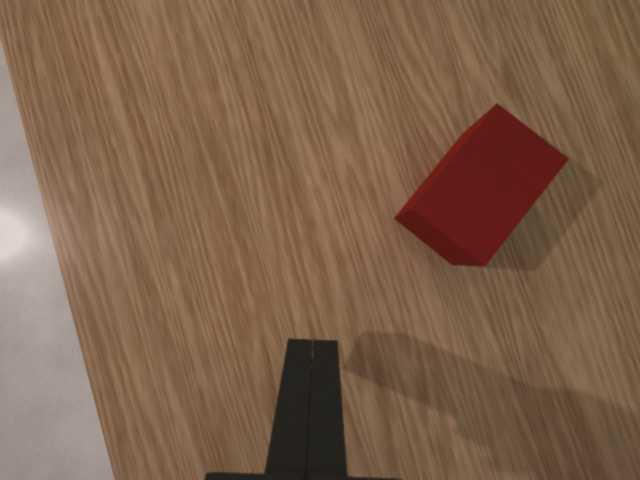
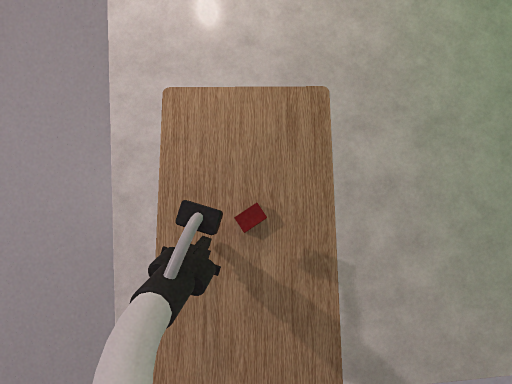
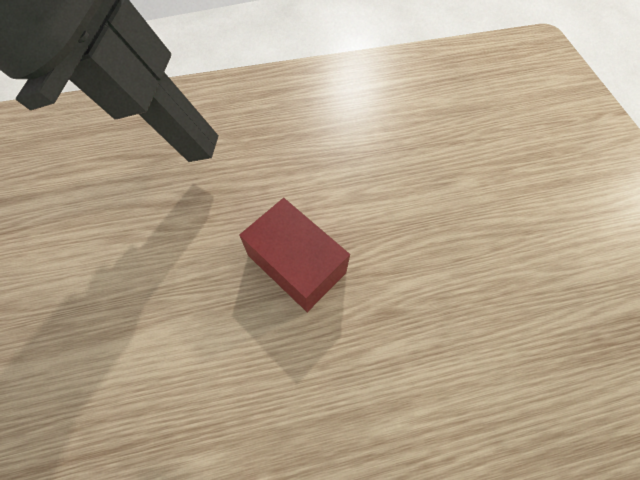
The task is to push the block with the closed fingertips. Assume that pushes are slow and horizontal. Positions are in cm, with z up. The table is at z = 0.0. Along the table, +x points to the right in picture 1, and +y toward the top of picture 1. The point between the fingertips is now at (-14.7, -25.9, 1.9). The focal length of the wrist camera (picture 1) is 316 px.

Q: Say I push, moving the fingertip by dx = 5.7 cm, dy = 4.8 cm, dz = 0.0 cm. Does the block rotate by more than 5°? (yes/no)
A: yes
